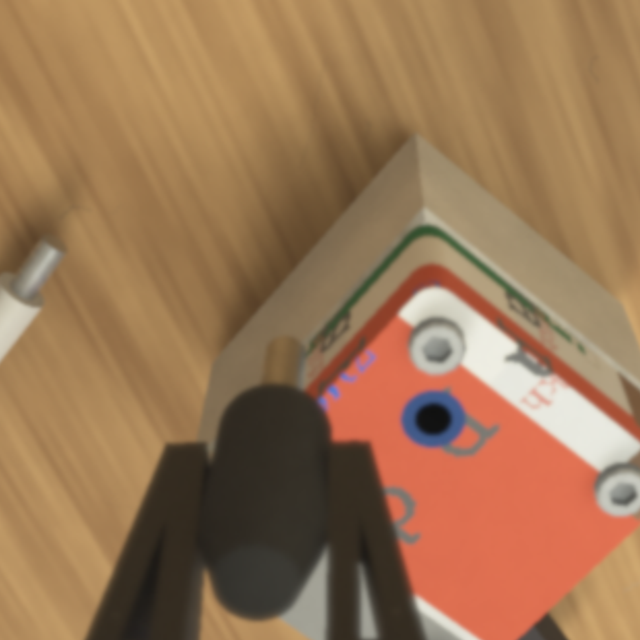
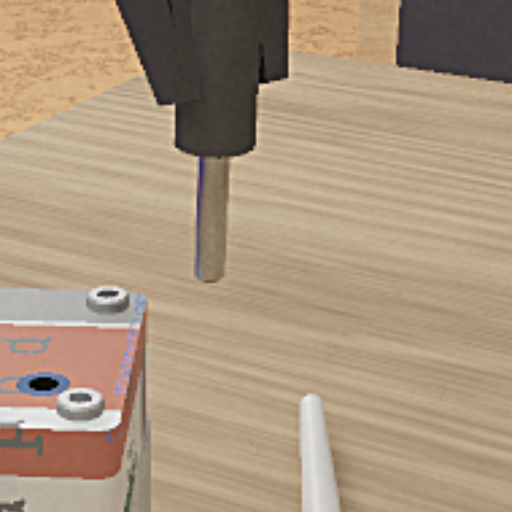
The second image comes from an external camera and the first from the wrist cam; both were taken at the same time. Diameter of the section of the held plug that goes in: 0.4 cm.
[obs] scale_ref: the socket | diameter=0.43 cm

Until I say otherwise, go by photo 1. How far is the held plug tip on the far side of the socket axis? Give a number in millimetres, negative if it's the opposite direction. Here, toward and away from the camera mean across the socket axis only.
-17
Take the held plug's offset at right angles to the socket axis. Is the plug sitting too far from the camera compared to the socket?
No
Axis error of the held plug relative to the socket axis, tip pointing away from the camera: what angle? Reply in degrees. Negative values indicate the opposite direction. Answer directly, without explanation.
1
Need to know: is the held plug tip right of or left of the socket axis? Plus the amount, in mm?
left, 15 mm
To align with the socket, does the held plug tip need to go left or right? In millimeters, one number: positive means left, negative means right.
-15
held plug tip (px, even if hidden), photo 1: (286, 352)
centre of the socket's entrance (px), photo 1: (433, 419)
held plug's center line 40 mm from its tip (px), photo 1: (257, 570)
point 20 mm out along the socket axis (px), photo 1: (442, 510)
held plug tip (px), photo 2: (209, 278)
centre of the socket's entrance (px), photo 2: (43, 384)
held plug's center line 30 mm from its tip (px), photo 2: (218, 48)
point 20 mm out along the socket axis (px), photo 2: (38, 247)
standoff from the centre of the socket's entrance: 17 mm
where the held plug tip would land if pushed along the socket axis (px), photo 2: (207, 398)
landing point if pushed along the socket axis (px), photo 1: (293, 284)
